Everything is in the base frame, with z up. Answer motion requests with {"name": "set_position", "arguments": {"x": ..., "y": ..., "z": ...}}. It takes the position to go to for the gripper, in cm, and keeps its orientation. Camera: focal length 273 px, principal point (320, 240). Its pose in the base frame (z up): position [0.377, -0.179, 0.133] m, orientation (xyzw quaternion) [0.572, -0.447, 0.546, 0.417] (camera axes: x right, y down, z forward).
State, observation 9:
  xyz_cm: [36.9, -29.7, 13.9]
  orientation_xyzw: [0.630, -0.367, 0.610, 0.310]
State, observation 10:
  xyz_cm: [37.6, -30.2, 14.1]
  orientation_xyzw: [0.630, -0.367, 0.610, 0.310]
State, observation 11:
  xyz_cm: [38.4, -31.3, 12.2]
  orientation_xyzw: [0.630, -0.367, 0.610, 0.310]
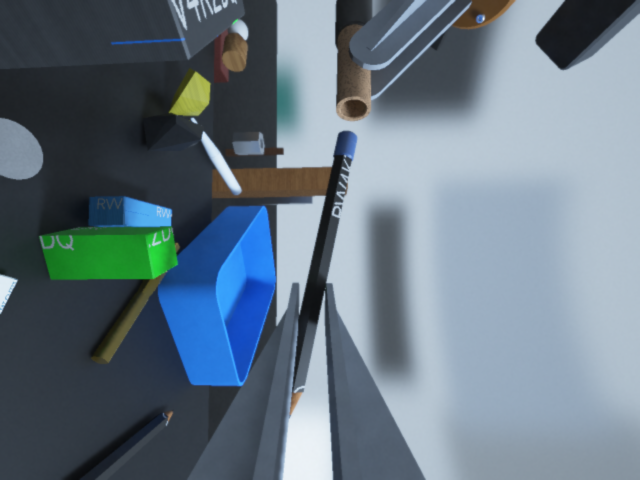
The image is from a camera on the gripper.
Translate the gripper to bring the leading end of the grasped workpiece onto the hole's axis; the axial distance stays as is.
{"name": "set_position", "arguments": {"x": 38.4, "y": -30.2, "z": 12.4}}
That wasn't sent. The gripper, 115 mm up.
{"name": "set_position", "arguments": {"x": 38.4, "y": -31.3, "z": 23.7}}
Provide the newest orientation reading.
[0.630, -0.367, 0.610, 0.310]
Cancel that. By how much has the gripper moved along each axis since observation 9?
[1.5, -1.6, -1.7]
